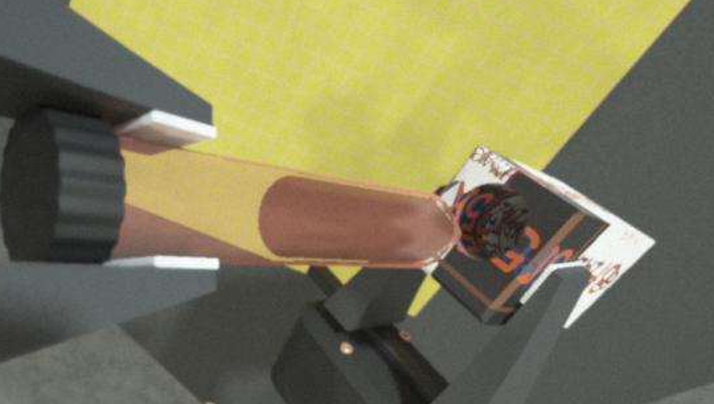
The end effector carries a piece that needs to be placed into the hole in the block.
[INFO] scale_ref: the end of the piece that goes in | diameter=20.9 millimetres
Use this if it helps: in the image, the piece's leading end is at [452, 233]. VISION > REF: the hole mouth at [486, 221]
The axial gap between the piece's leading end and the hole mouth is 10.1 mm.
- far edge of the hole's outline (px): [451, 212]
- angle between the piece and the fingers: 8°
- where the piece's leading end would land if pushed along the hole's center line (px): [469, 237]
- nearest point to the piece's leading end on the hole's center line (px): [470, 216]

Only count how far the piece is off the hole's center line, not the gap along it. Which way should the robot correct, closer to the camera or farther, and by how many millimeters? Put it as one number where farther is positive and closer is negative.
-3 mm

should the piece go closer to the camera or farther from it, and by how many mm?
closer to the camera, 3 mm

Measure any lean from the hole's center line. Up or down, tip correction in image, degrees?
Down 4°

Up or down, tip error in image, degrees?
Up 4°
